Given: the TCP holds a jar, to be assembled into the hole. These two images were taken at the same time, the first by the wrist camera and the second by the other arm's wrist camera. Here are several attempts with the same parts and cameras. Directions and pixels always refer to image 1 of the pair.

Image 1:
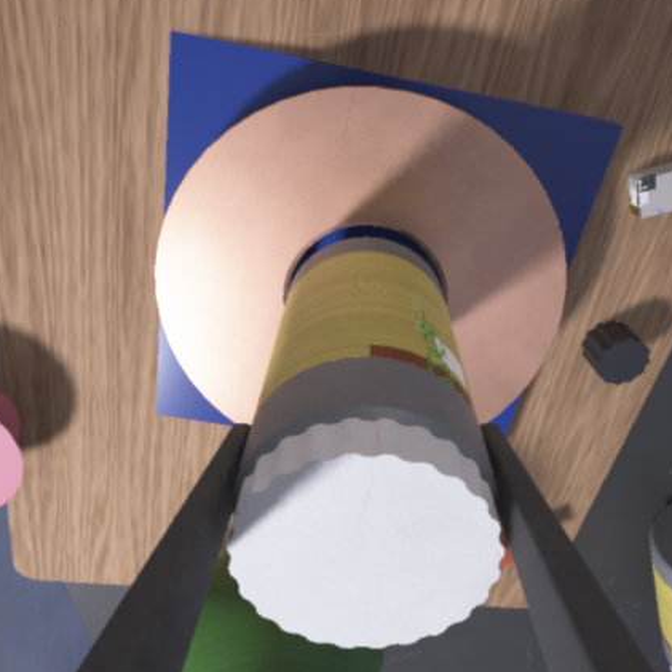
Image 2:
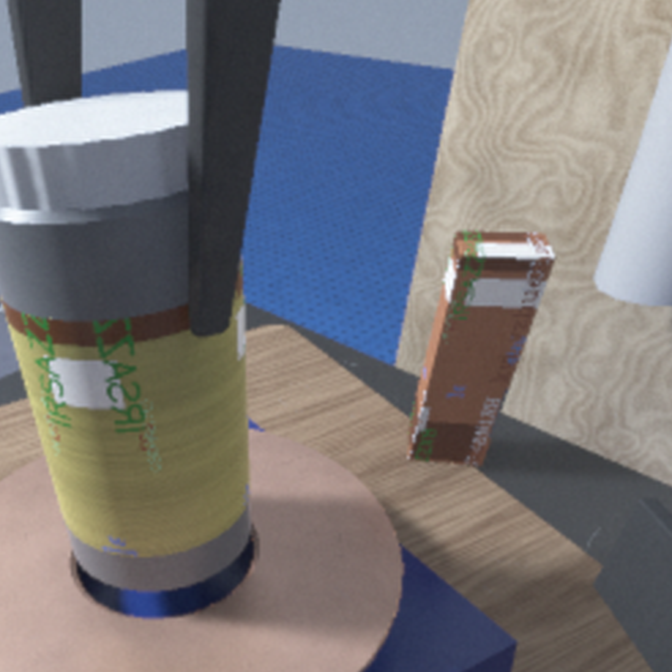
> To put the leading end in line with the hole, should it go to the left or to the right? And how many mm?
0.0 mm
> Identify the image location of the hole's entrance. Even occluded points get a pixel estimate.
[365, 300]
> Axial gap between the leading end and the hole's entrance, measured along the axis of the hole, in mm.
8.9 mm

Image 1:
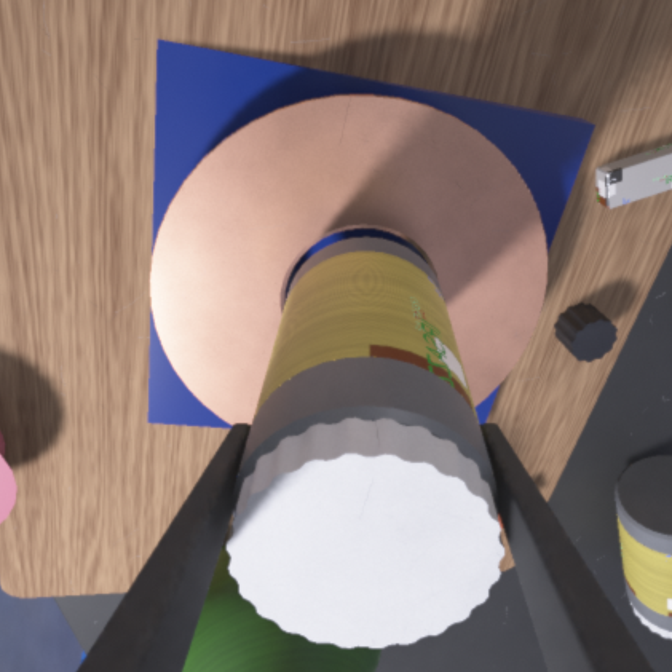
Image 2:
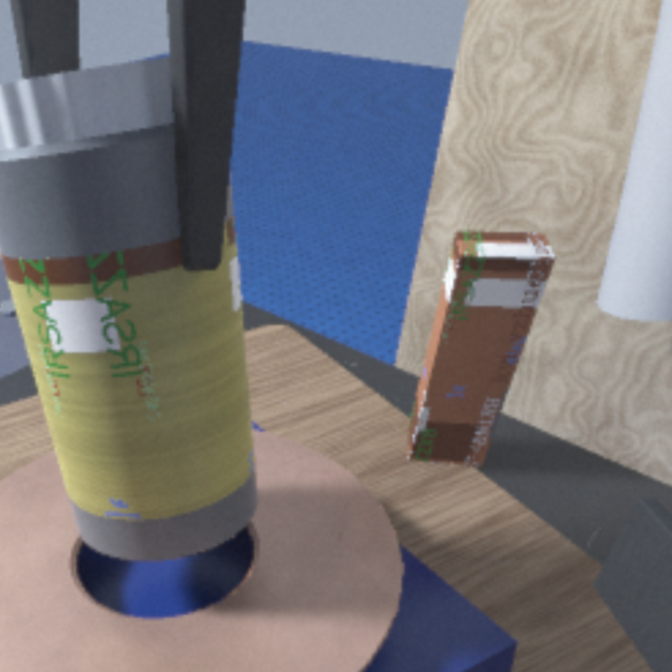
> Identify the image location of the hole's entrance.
[360, 300]
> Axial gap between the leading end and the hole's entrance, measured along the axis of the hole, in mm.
16.0 mm

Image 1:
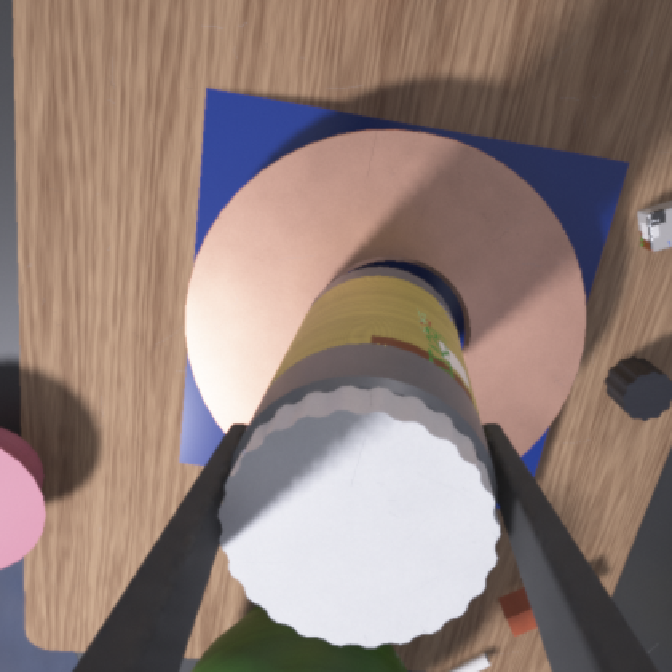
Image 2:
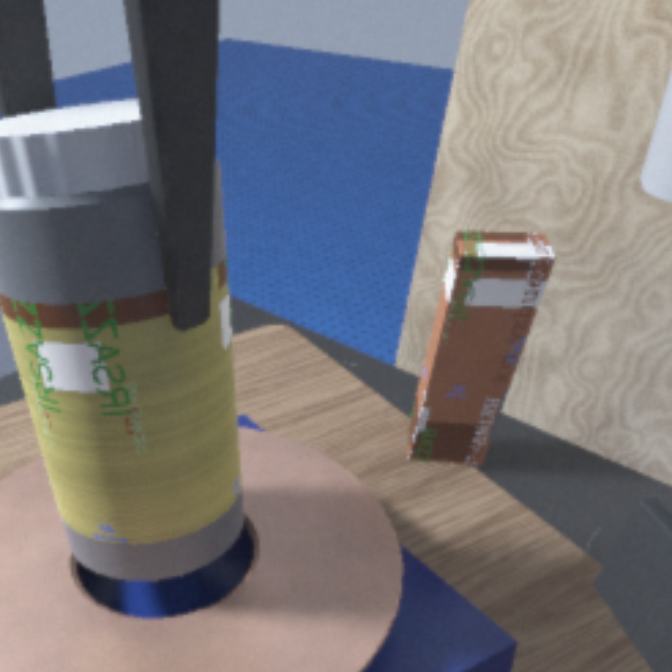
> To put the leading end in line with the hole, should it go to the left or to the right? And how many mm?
right, 4.7 mm
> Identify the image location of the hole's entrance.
[389, 335]
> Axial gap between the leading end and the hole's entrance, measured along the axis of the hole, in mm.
8.0 mm

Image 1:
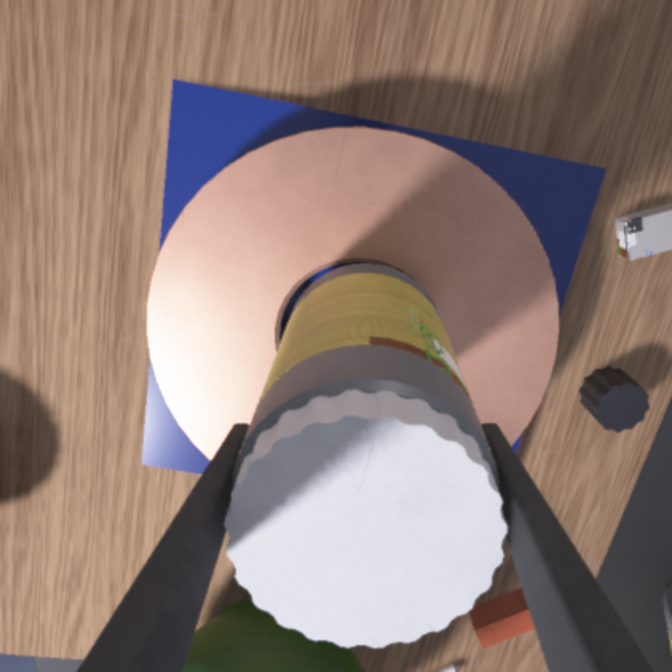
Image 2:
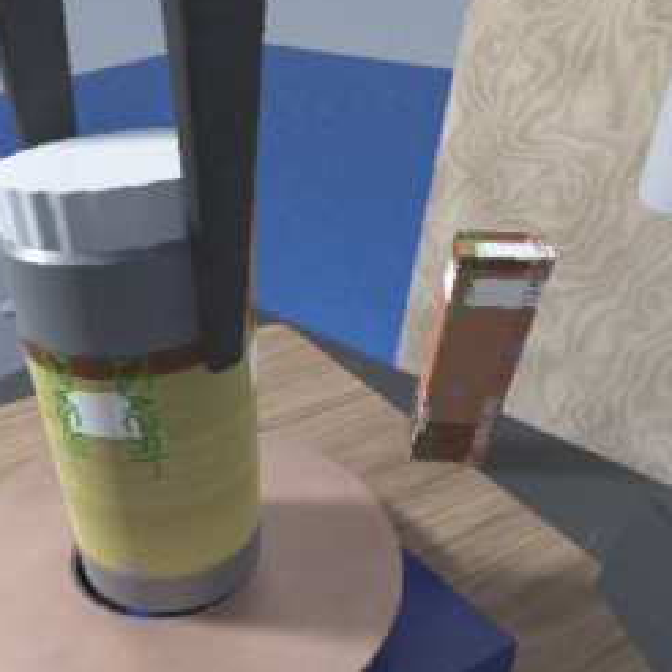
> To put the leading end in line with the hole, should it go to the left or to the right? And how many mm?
left, 3.3 mm
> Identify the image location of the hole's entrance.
[357, 339]
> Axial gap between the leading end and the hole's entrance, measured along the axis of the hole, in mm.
0.7 mm

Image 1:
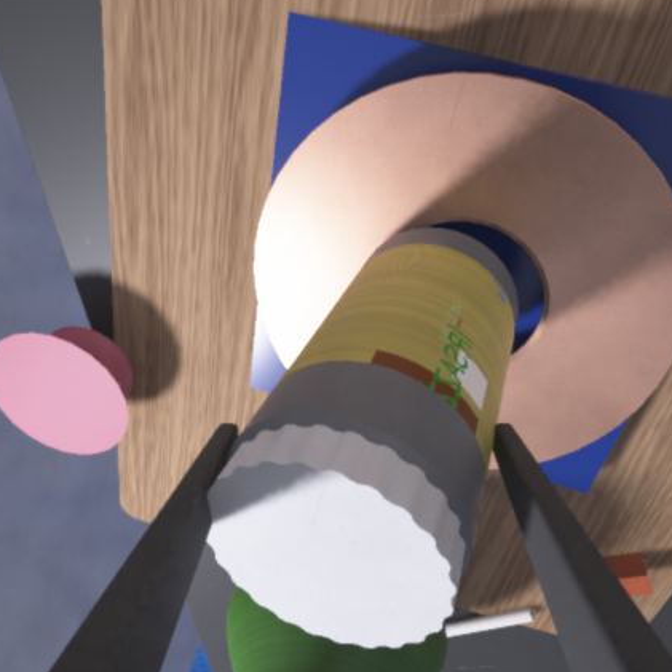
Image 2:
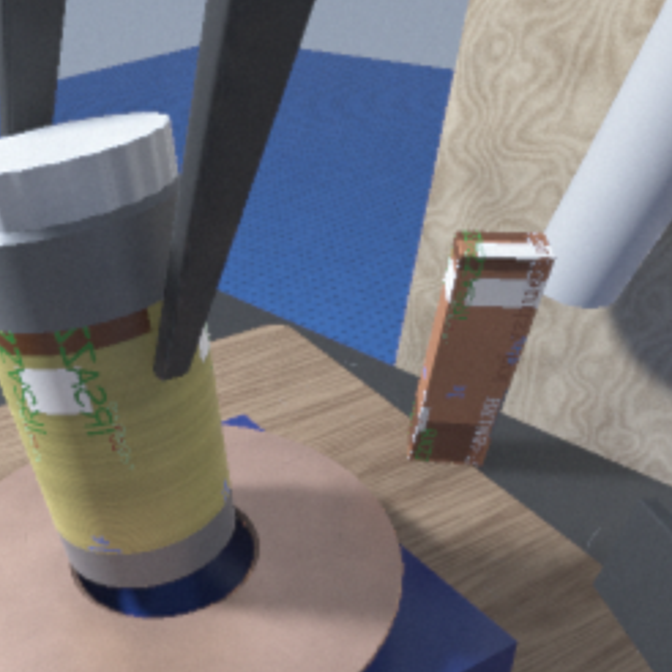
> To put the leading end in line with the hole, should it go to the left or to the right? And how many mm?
right, 8.8 mm
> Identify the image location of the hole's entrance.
[458, 300]
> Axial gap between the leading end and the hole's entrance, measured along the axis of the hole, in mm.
3.4 mm
